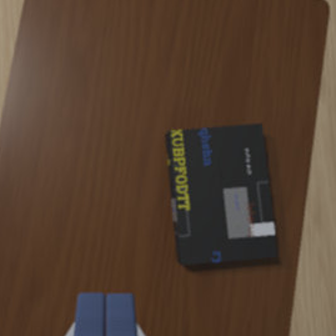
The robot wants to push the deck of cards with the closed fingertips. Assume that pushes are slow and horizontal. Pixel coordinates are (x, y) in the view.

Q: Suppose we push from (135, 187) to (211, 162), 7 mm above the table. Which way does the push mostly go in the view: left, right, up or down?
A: right

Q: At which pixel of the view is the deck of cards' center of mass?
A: (219, 193)

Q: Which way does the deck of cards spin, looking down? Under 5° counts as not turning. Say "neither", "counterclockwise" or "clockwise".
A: clockwise
